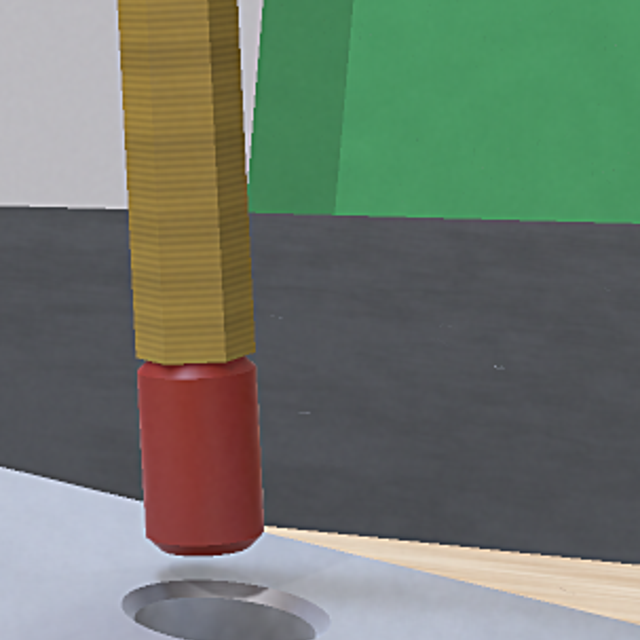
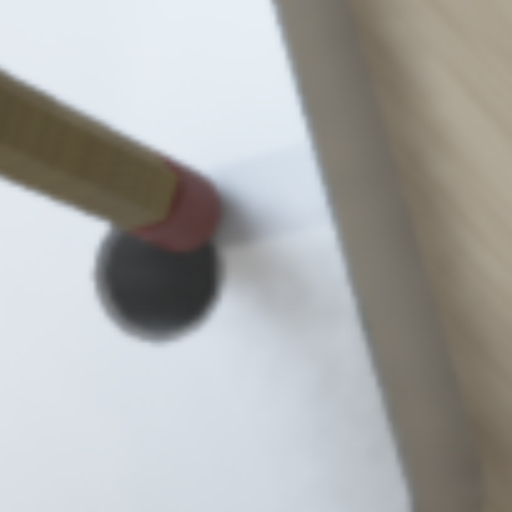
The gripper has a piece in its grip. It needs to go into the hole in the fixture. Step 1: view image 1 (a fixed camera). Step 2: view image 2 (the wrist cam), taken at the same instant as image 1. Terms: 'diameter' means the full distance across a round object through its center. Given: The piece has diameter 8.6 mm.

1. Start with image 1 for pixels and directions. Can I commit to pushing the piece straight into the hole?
No. Tilt the piece's tail end 8 degrees right and 4 degrees to the near side, pivoting on its leading end. Shift the piece 1.8 mm right and 7.1 mm to the near side. Then slide it straight in.
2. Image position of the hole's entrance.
[226, 612]
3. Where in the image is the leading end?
[205, 546]
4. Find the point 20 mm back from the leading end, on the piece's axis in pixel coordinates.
[191, 270]
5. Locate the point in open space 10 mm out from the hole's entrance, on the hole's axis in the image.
[237, 473]
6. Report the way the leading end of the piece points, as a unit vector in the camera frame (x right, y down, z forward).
[0.05, 1.00, 0.07]
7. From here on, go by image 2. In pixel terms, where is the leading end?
[186, 211]
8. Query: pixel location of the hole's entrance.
[159, 272]
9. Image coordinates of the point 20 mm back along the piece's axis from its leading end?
[115, 178]
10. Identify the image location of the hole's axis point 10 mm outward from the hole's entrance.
[128, 273]
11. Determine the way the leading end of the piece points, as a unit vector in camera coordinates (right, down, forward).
[0.25, 0.31, 0.92]
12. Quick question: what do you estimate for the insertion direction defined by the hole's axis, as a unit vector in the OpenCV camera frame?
[0.21, 0.18, 0.96]
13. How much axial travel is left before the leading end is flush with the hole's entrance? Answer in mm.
2.5 mm
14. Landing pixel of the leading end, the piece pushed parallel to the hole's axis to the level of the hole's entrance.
[194, 212]
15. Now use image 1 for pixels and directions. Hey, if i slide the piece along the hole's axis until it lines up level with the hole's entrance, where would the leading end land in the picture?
[202, 580]
